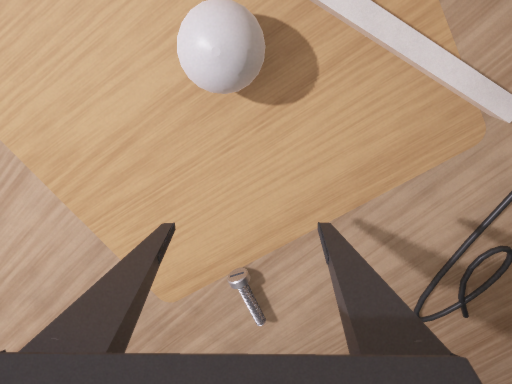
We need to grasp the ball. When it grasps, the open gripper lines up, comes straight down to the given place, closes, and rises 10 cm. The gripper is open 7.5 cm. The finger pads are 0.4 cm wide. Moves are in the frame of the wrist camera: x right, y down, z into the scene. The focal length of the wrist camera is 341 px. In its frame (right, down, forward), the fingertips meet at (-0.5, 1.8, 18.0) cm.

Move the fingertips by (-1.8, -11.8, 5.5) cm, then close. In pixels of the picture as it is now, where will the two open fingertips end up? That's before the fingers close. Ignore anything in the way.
(167, 46) and (276, 44)

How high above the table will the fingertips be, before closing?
2.9 cm

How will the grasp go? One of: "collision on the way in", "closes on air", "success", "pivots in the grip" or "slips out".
success

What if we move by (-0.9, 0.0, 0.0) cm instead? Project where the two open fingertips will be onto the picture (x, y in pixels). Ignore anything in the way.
(158, 225) and (300, 225)

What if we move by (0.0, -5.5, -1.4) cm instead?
(168, 116) and (322, 115)
